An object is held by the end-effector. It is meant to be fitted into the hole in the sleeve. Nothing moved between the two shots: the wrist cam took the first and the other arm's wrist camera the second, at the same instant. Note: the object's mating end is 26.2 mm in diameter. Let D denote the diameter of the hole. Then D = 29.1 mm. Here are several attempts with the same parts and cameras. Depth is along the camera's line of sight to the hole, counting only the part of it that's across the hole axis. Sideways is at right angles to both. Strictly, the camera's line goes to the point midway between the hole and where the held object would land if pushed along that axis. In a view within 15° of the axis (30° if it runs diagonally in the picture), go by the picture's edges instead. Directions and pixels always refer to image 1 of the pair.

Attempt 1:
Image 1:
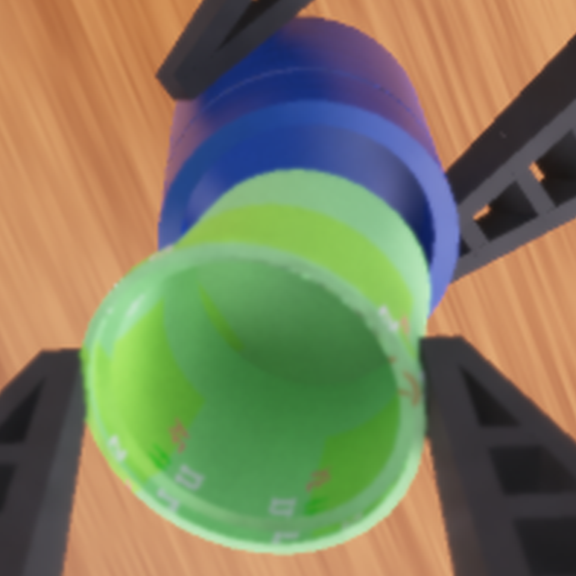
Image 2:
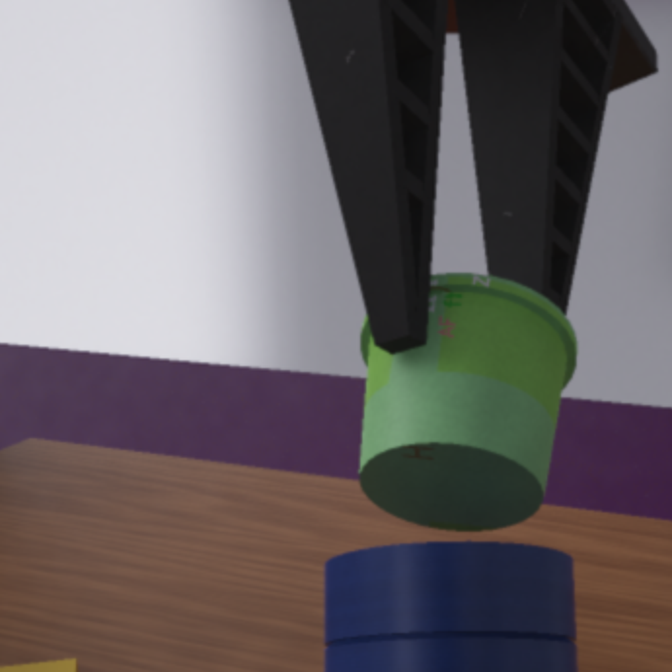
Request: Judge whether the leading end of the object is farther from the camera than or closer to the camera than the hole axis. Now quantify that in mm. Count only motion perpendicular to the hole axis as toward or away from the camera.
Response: 0.4 mm closer
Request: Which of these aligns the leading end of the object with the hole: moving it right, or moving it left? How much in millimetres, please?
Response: 0.4 mm right
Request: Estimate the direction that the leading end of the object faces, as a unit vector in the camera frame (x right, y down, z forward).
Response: [0.26, -0.40, 0.88]

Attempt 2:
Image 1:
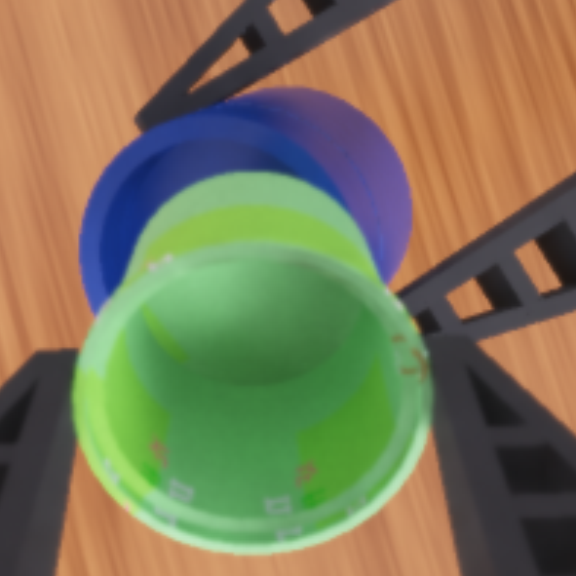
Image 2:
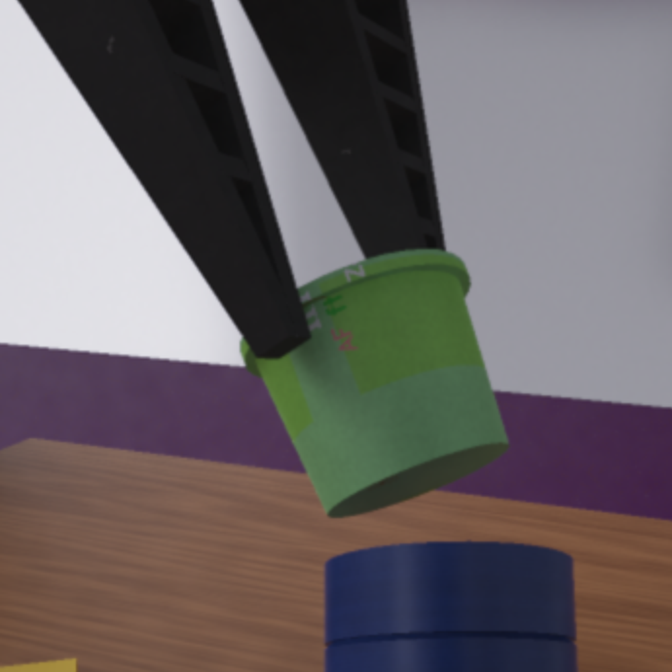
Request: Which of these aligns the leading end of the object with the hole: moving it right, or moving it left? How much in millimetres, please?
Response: 7.3 mm left
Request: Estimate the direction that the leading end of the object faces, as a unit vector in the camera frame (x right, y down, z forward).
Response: [-0.01, -0.39, 0.92]

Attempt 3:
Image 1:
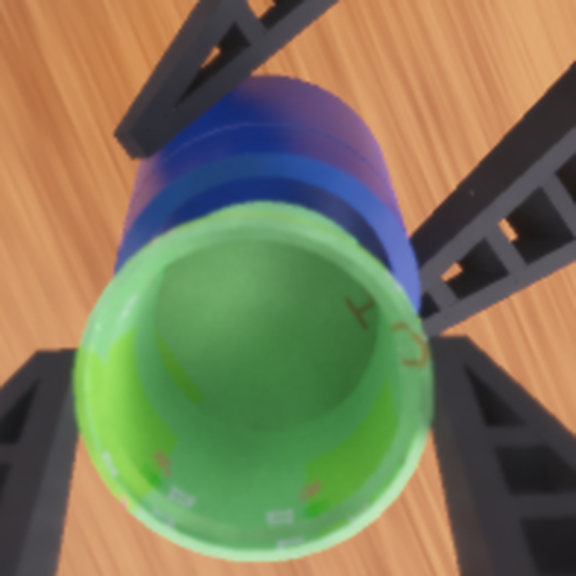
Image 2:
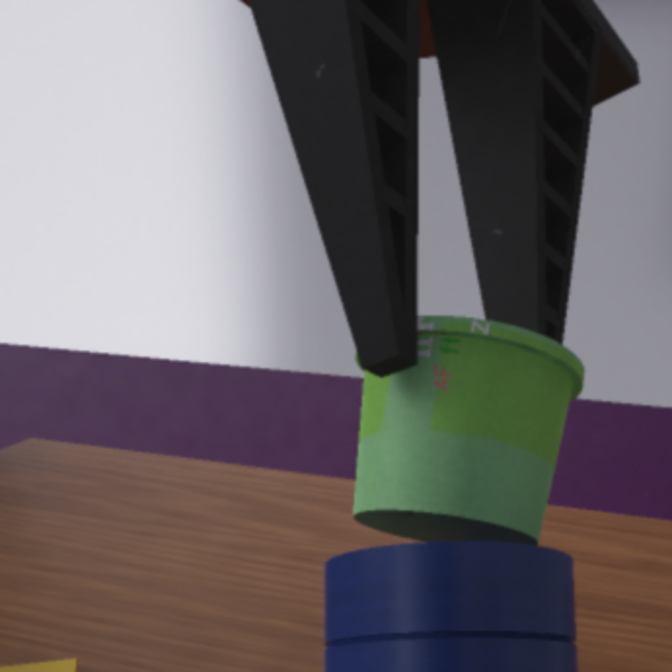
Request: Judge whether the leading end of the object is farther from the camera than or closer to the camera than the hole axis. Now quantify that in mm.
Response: 0.4 mm farther
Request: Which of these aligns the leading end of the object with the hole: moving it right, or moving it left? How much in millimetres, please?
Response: 0.0 mm
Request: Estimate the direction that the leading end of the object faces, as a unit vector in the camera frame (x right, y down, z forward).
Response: [0.06, -0.17, 0.98]

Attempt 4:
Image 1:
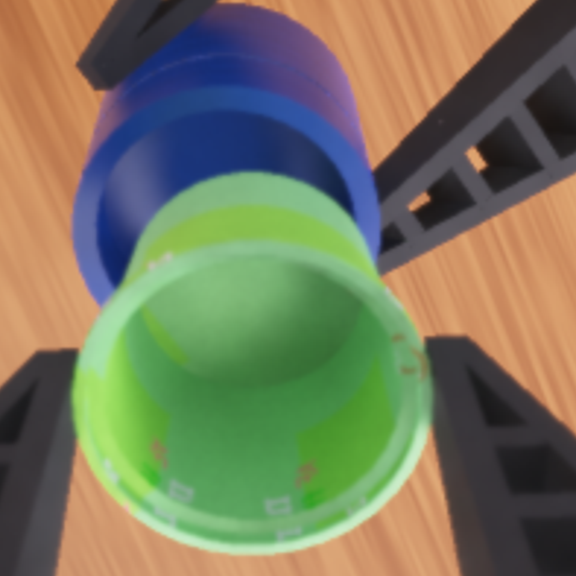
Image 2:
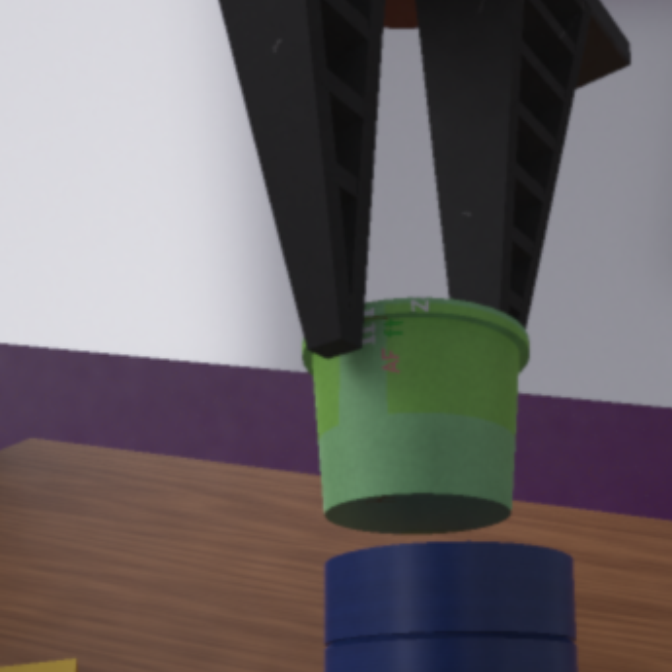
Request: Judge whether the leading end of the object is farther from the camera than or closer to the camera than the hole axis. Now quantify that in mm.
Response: 3.0 mm farther
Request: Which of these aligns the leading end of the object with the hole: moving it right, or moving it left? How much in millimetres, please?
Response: 2.8 mm left
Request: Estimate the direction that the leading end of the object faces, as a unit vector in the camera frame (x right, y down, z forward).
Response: [-0.01, -0.38, 0.93]

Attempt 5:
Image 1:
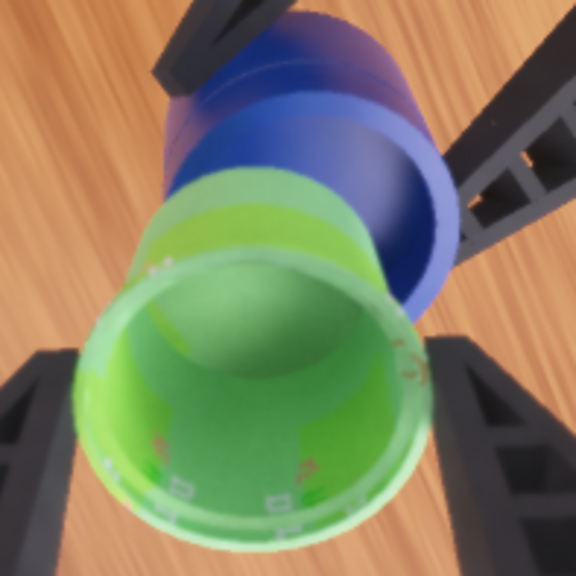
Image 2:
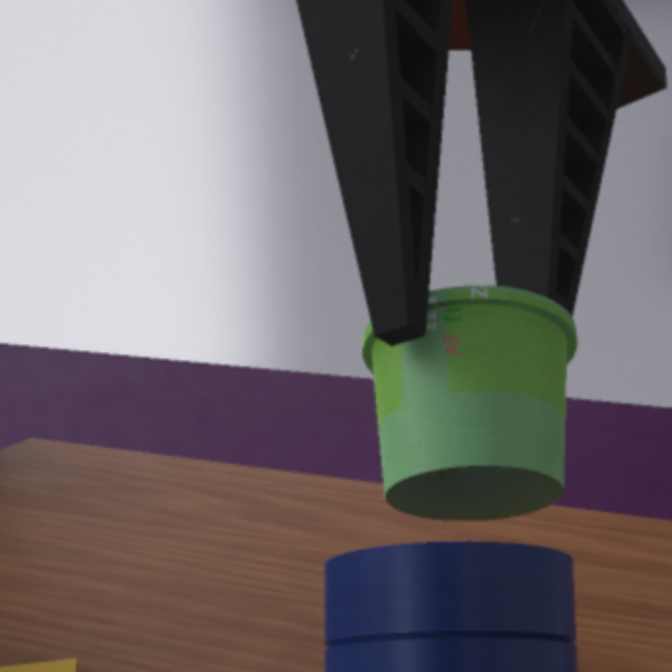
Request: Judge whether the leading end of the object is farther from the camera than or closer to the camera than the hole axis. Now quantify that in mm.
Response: 1.0 mm closer
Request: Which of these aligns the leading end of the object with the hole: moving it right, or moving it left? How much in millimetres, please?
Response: 6.8 mm right
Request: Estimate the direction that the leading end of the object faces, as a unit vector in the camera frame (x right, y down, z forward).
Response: [0.01, -0.42, 0.91]

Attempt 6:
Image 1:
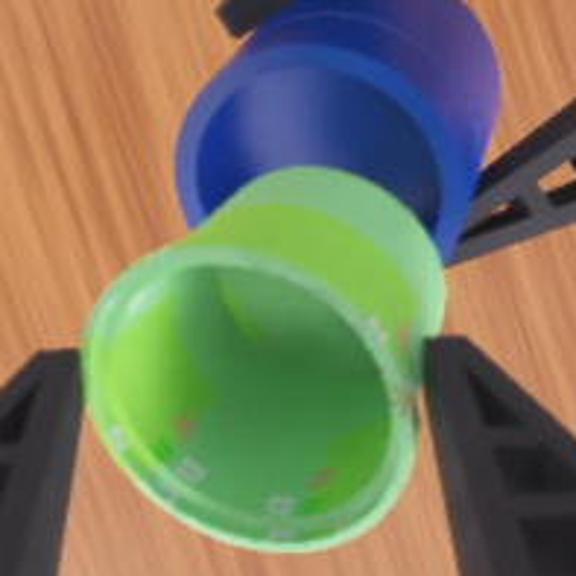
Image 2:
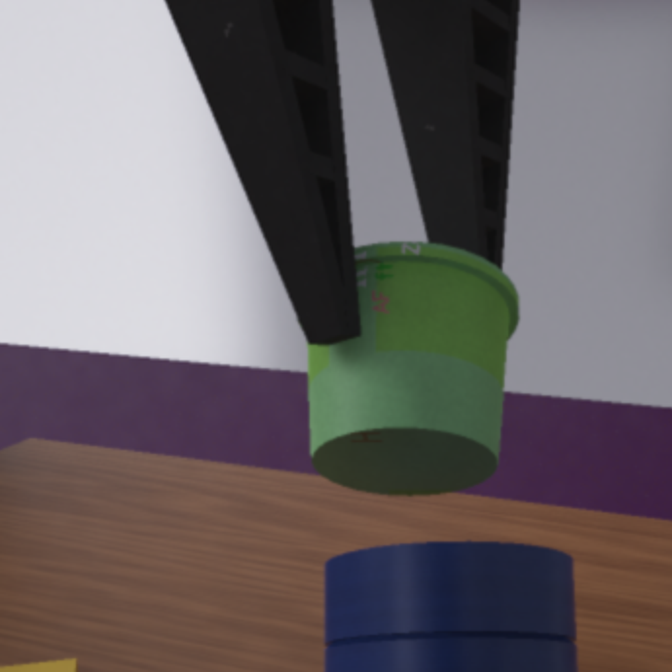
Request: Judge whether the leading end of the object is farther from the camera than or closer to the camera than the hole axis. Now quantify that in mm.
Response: 1.8 mm farther
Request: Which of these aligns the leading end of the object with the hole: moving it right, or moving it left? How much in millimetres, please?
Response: 5.7 mm left
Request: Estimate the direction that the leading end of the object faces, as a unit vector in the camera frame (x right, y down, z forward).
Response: [0.36, -0.42, 0.83]
